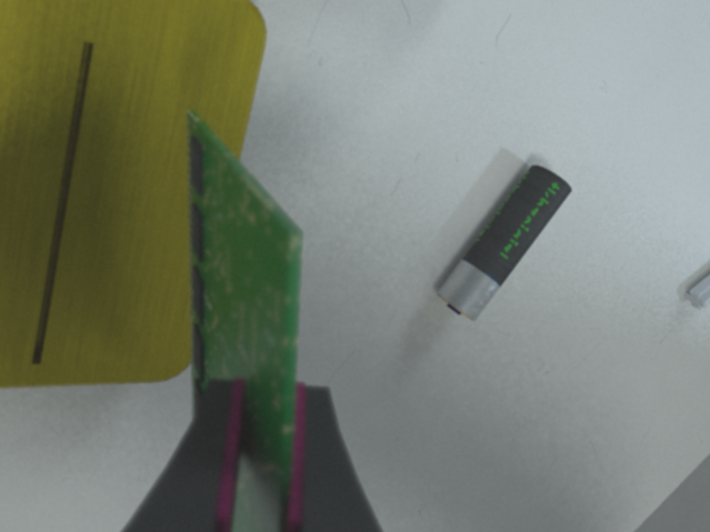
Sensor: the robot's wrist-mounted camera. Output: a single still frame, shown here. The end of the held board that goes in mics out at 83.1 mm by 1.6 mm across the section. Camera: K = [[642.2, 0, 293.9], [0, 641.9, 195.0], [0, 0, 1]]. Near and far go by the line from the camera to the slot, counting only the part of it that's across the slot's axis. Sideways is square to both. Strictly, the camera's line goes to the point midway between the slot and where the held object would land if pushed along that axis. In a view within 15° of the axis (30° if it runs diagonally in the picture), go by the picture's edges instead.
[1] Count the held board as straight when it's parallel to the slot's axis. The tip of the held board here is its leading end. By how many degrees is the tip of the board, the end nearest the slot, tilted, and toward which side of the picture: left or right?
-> 7° to the right
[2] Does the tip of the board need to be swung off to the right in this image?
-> No.
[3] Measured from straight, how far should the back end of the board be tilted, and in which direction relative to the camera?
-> 3°, away from the camera
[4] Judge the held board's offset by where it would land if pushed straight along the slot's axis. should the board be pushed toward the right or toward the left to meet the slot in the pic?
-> toward the left
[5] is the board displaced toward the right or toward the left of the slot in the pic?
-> toward the right
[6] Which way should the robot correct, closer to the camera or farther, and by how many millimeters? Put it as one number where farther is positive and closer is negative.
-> -20.7 mm
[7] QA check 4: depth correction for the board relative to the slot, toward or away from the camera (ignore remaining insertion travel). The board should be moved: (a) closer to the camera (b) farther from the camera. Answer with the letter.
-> a
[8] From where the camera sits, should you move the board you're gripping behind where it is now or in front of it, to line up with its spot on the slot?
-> In front
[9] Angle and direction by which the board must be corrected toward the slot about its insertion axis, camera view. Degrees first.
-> 13° clockwise
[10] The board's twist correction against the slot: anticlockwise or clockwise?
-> The twist correction is clockwise.
